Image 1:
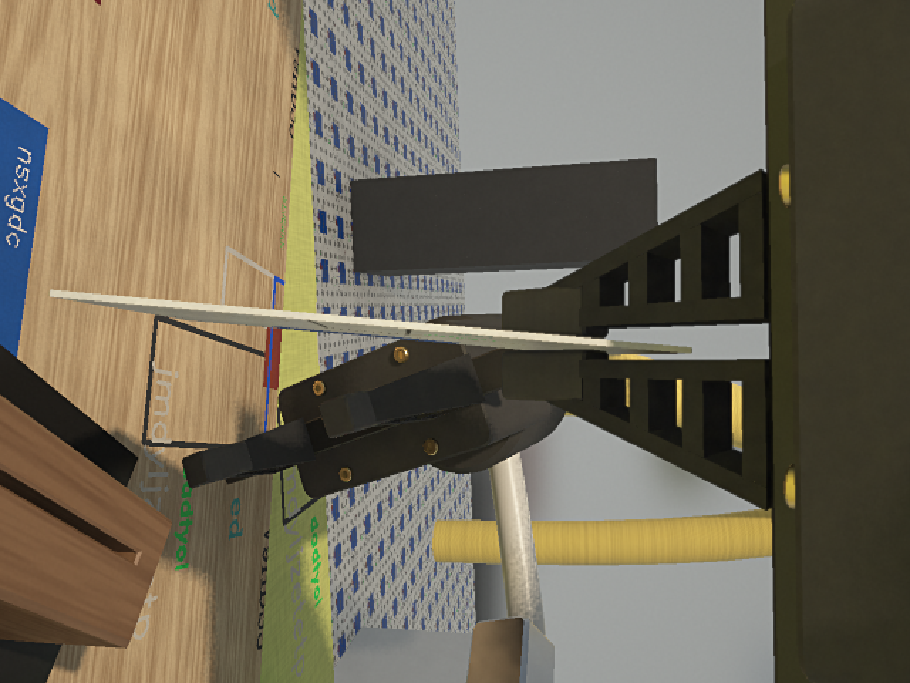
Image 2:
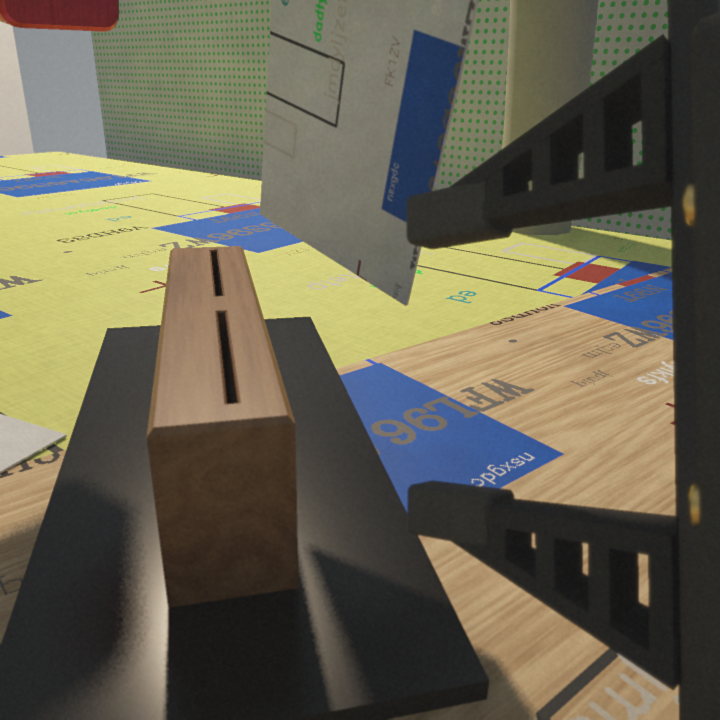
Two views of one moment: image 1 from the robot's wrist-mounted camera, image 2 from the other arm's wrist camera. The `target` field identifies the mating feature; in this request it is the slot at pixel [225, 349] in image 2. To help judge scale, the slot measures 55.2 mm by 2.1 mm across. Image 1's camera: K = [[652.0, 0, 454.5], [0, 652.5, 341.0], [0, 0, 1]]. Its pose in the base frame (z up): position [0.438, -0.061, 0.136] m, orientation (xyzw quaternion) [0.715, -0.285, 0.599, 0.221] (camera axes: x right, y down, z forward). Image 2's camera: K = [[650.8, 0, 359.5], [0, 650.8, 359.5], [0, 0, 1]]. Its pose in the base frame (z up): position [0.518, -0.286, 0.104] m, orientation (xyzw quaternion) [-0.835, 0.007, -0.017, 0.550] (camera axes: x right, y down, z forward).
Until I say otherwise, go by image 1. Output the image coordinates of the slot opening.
(50, 505)

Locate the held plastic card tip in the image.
(134, 308)

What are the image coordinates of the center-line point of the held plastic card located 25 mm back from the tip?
(283, 321)

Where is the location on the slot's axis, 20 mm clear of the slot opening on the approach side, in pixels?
(154, 507)

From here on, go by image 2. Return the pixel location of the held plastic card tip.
(328, 256)

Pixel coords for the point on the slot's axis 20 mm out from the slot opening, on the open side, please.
(220, 265)

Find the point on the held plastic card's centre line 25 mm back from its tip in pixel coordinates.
(340, 163)

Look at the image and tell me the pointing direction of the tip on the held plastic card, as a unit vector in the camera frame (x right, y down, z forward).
[-0.15, 0.78, 0.61]

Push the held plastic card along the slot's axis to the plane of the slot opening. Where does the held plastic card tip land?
(328, 315)

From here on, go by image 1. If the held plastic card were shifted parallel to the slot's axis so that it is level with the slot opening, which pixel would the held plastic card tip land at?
(51, 311)

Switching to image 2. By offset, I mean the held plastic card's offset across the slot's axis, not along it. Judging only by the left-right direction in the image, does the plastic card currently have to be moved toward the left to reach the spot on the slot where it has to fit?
Yes

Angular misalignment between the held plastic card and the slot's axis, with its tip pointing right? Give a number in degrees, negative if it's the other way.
-5.5

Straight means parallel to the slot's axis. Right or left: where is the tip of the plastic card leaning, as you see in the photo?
left

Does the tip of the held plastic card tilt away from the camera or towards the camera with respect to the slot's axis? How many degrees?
15.6° away

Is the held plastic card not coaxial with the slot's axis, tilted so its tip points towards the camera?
no

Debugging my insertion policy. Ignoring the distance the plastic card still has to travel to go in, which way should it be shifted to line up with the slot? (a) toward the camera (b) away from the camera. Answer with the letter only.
a

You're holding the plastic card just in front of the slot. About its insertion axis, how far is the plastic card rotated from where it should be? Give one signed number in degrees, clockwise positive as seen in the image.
-34.3°

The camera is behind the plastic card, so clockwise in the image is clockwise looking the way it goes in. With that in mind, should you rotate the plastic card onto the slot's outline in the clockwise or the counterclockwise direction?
Rotate it in the clockwise direction.

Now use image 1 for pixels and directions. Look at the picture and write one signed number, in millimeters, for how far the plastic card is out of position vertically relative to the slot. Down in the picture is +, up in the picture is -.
-33.4 mm

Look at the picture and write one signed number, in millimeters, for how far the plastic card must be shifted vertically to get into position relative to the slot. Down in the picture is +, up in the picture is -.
+33.4 mm

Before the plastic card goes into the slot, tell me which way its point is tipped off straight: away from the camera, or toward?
Toward

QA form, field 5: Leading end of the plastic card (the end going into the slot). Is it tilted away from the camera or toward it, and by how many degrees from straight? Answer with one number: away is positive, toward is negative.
-15.8°
